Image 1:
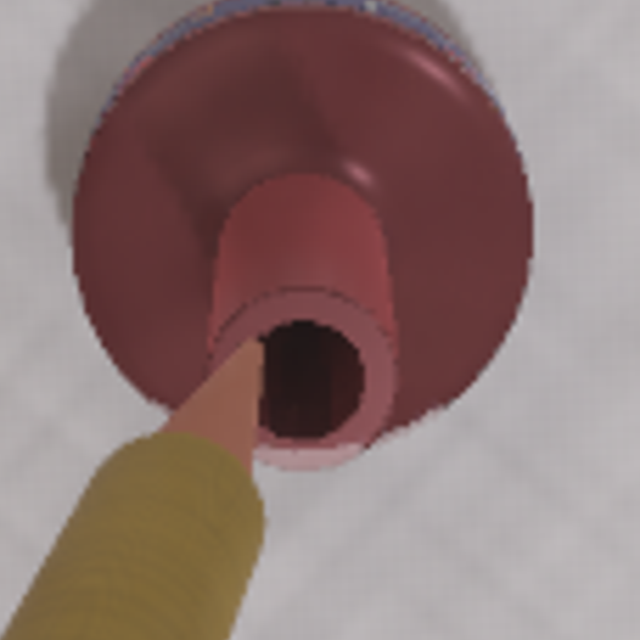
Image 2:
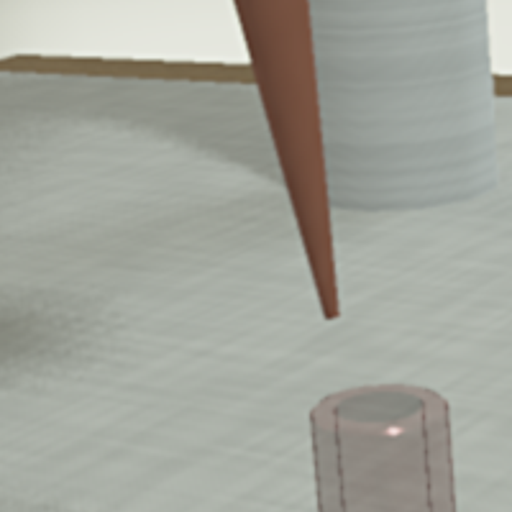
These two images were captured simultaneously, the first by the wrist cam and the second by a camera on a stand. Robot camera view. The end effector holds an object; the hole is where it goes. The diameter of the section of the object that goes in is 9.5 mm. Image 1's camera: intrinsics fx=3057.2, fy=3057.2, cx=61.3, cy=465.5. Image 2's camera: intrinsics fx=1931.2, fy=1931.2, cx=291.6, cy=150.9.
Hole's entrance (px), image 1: (302, 381)
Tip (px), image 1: (251, 351)
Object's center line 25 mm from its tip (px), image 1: (211, 438)
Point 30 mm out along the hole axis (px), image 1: (303, 492)
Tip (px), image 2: (332, 317)
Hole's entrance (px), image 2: (378, 406)
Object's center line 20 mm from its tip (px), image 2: (300, 152)
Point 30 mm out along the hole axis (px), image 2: (359, 153)
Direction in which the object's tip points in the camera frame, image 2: [0.19, 0.96, 0.21]
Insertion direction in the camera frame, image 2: [0.08, 0.97, 0.22]
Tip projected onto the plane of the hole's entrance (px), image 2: (338, 395)
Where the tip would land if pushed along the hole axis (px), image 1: (253, 320)

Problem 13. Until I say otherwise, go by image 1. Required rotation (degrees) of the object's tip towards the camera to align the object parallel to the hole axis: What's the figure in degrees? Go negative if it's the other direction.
1

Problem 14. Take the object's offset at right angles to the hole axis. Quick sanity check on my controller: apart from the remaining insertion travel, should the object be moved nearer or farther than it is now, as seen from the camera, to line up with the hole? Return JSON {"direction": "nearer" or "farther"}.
{"direction": "farther"}

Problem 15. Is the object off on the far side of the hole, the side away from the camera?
No

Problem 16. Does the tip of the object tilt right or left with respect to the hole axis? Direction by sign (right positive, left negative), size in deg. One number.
6

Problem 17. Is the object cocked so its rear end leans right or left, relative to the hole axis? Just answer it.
Left

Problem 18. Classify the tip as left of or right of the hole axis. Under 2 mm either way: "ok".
Left

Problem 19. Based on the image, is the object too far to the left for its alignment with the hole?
Yes
